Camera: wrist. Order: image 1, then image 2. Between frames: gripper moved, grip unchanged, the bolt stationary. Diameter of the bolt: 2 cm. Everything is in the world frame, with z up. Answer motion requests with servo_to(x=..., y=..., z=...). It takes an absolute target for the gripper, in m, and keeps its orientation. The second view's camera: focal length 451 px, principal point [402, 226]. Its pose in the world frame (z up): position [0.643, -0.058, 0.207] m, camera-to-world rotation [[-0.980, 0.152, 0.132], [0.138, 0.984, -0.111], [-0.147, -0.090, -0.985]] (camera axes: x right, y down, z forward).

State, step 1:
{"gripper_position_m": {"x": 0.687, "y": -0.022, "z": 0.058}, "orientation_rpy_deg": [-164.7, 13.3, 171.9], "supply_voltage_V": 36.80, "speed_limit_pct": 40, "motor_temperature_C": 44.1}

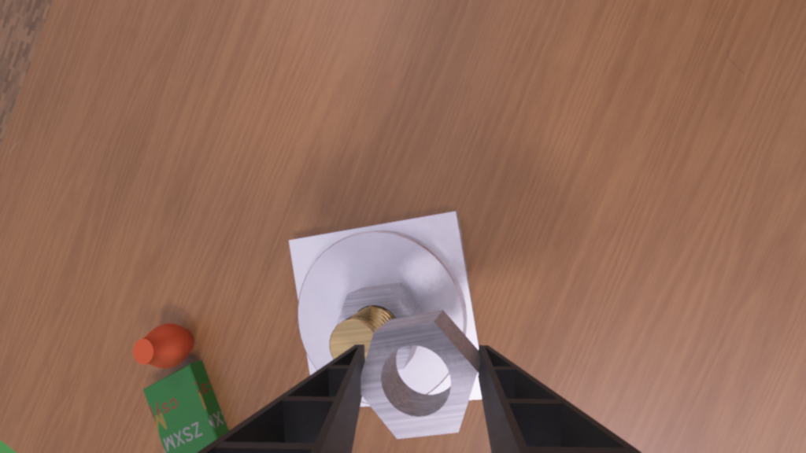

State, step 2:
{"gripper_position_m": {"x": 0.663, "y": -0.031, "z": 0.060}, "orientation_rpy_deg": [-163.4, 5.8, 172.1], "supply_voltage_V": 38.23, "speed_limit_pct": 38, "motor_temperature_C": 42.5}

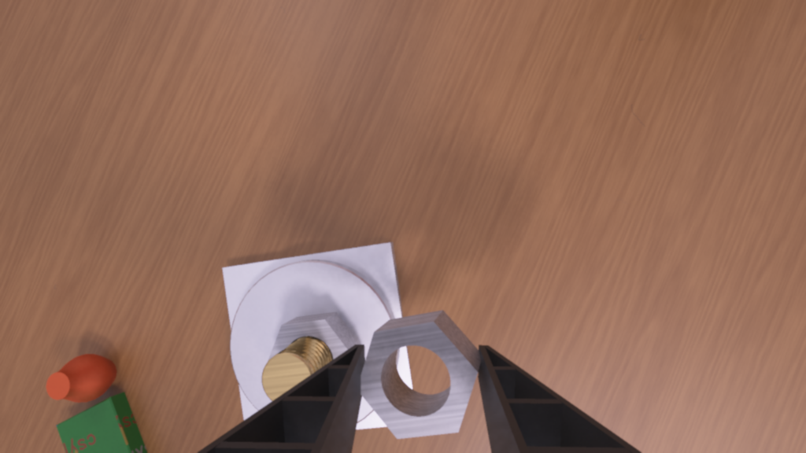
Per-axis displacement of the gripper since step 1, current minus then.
{"x": -0.024, "y": -0.009, "z": 0.002}
